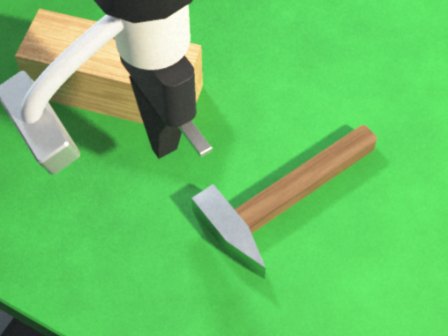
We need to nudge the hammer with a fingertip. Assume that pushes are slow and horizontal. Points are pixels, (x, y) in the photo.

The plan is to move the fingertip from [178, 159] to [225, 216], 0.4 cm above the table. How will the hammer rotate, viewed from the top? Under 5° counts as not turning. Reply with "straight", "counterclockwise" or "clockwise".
straight
